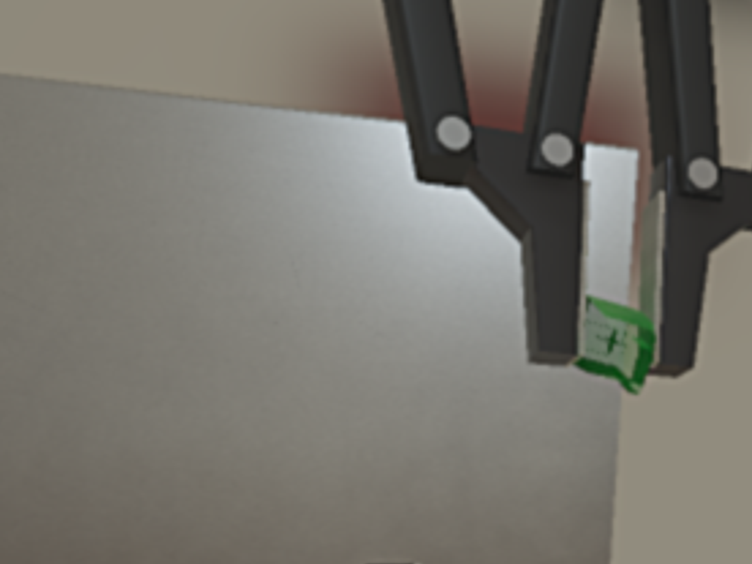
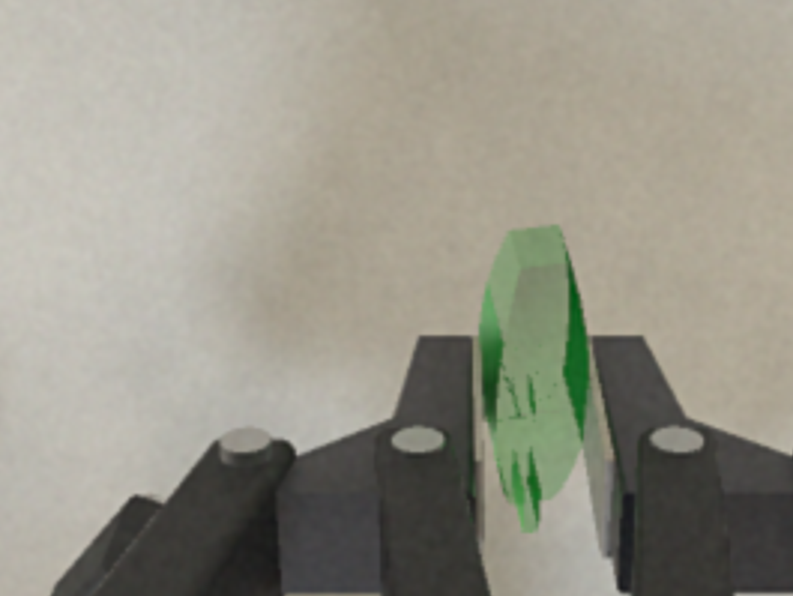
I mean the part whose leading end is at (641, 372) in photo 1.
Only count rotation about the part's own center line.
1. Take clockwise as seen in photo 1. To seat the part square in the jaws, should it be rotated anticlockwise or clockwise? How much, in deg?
10 deg anticlockwise
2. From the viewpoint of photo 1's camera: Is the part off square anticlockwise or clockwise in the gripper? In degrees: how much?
10 deg clockwise
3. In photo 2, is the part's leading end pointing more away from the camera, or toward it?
Away
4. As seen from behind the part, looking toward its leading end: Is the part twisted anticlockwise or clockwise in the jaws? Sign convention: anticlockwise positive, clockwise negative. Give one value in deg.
+10
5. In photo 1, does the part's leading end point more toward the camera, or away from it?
Toward
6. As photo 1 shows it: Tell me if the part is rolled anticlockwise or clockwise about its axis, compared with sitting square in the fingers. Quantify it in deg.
10 deg clockwise
